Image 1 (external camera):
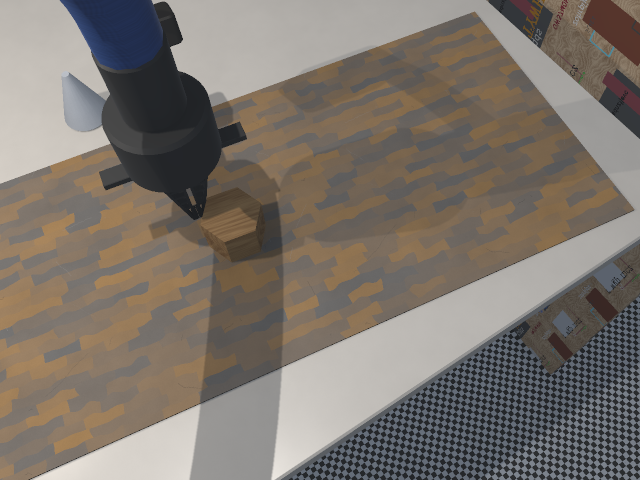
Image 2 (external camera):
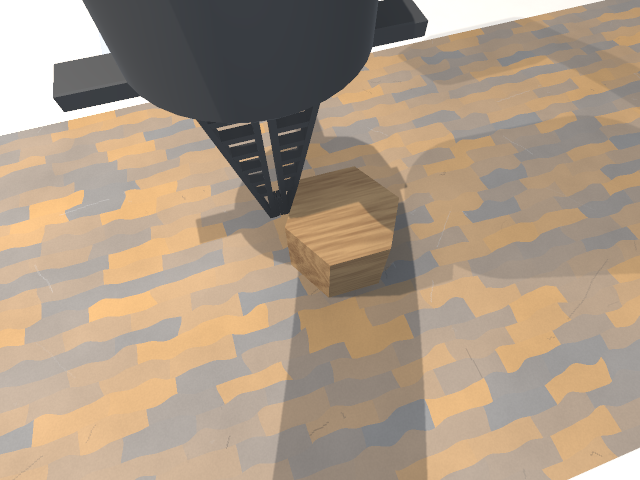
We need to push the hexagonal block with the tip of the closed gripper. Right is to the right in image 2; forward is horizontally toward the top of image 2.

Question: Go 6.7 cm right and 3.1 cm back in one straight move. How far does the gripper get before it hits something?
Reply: About 0.1 cm
